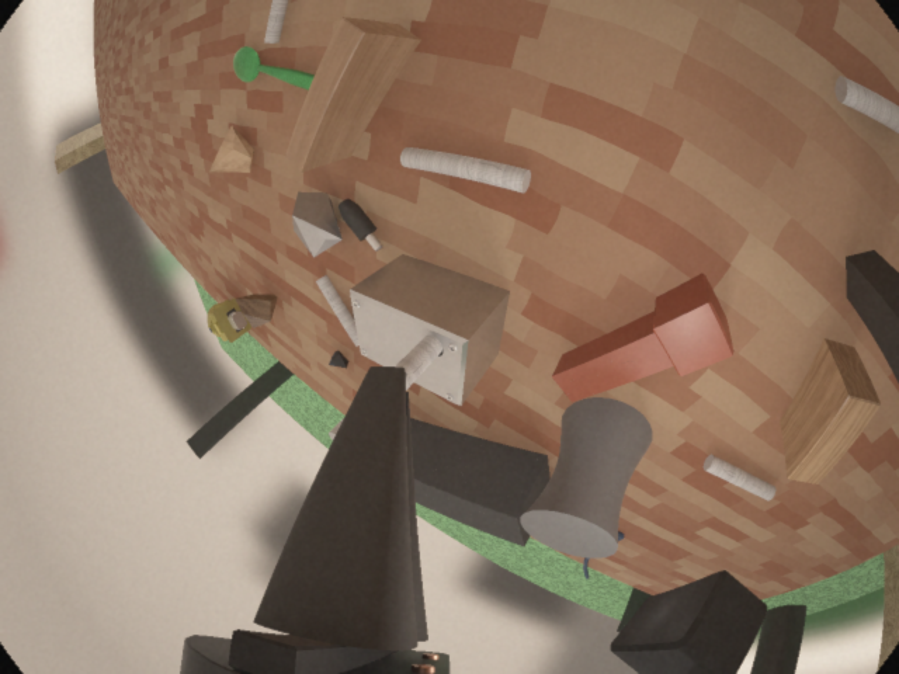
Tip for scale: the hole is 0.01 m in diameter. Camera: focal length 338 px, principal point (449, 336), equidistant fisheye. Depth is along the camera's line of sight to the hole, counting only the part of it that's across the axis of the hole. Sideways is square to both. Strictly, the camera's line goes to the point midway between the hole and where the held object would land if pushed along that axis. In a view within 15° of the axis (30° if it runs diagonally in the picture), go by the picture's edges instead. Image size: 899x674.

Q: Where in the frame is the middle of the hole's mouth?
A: (433, 347)
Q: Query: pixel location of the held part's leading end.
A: (432, 344)
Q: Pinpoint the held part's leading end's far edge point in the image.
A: (428, 349)
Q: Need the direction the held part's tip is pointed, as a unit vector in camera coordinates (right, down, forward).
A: [0.52, -0.56, 0.65]
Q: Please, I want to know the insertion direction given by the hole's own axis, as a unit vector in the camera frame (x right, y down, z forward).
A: [0.52, -0.56, 0.65]
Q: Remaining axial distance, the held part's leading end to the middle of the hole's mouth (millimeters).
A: 0.2 mm
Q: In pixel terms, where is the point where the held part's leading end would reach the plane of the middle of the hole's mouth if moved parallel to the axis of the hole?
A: (432, 344)
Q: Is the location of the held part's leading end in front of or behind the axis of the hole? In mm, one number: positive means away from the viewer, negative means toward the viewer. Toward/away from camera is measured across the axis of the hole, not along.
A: -1.4
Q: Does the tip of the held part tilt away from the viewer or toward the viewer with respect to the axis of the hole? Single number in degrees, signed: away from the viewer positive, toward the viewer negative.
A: 0
